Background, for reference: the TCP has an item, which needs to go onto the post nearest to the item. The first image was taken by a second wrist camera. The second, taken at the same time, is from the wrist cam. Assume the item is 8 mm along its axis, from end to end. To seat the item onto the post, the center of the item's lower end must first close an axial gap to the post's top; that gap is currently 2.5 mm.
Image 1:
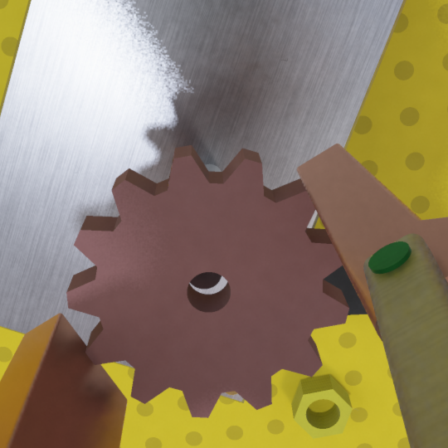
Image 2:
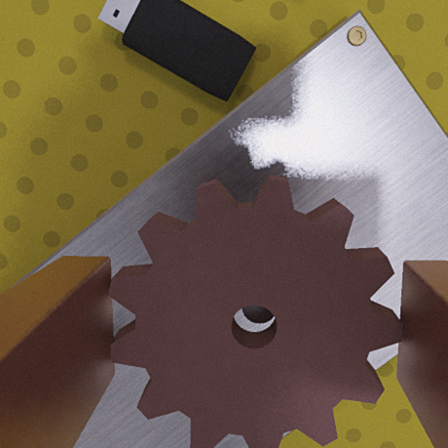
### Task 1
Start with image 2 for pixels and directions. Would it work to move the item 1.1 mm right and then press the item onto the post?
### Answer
No. Swing the item's tail end 2 degrees right, pivoting on its leading end. Then make that move, and slide it straight on.
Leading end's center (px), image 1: (208, 275)
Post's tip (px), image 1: (203, 272)
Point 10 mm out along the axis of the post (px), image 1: (202, 296)
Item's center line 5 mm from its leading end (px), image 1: (208, 286)
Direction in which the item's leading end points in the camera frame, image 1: [0.00, -0.24, 0.97]
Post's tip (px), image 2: (259, 306)
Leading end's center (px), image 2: (254, 311)
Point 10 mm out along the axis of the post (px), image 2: (262, 326)
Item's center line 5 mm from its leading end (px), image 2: (254, 321)
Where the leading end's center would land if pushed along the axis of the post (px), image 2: (254, 306)
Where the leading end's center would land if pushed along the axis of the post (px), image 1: (208, 269)
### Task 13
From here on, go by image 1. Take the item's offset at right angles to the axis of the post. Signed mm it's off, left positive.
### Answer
-0.8 mm
